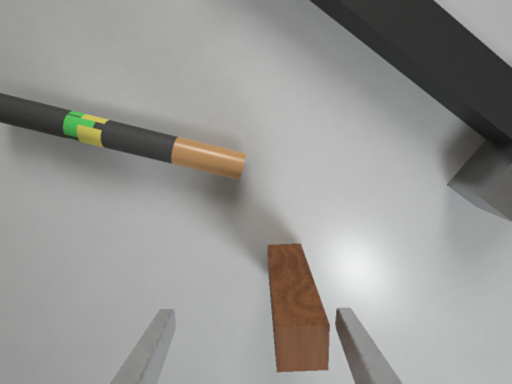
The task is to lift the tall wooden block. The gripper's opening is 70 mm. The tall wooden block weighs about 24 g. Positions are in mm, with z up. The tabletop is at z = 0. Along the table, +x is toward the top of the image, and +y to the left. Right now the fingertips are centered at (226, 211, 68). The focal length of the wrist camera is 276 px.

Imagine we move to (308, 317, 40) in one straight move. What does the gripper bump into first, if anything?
The tall wooden block
